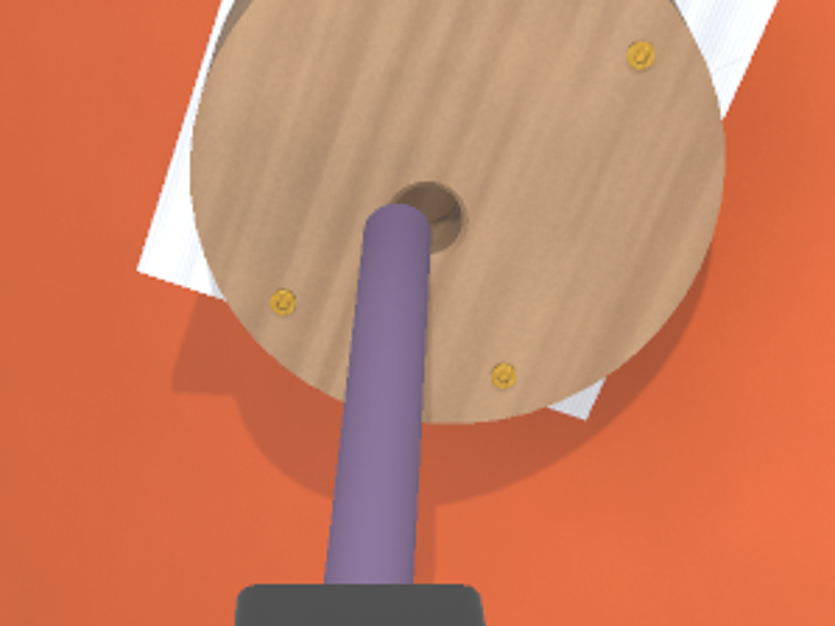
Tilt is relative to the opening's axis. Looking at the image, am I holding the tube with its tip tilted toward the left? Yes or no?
No
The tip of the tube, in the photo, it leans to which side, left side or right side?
right
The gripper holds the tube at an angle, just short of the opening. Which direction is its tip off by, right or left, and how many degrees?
Right, 3 degrees
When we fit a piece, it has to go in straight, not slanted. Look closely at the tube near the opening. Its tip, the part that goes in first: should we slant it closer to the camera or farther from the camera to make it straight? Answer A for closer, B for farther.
B
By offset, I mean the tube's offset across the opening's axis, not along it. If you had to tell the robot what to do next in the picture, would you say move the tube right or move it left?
I'd say move it right.
